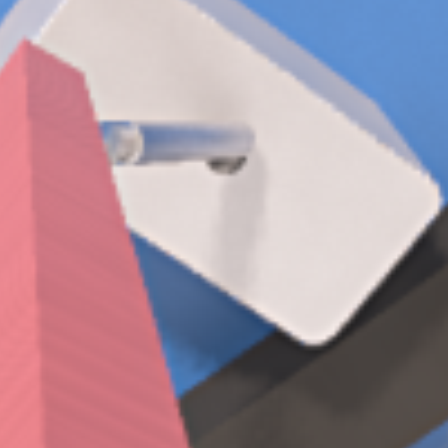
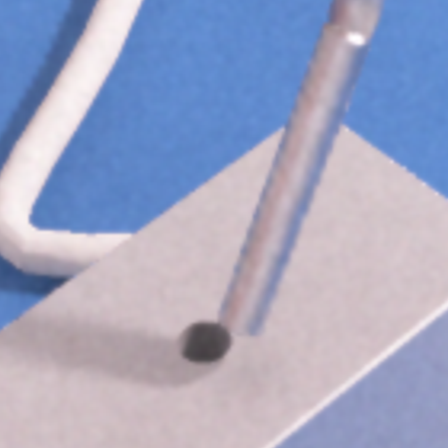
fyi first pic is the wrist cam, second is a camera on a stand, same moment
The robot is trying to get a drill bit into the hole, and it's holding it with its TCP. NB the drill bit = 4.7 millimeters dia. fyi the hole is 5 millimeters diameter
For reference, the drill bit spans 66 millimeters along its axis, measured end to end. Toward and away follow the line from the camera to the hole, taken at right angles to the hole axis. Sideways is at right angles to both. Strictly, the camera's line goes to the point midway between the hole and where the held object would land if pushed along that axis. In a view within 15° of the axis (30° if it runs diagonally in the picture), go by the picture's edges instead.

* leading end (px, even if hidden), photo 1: [239, 138]
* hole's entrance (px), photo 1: [226, 156]
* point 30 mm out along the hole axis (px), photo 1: [265, 258]
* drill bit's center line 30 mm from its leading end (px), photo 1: [118, 143]
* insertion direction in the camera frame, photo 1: [0.03, -0.33, 0.94]
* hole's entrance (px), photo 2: [204, 342]
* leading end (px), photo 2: [239, 328]
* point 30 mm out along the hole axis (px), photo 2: [180, 113]
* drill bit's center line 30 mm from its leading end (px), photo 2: [350, 24]
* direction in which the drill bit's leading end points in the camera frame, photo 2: [-0.34, 0.93, 0.15]
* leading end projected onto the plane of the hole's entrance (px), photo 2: [241, 354]
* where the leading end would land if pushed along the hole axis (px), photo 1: [234, 128]
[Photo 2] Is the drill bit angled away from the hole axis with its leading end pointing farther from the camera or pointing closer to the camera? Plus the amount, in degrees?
closer, 29°
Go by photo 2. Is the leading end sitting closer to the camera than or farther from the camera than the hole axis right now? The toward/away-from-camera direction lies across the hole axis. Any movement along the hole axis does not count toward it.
closer
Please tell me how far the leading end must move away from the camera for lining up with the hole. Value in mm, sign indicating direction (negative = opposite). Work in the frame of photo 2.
2.0
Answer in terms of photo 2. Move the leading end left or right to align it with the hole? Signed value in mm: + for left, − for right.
3.3
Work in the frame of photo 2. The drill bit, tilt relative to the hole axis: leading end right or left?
left
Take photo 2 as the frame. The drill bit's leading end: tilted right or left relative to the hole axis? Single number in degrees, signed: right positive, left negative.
-25
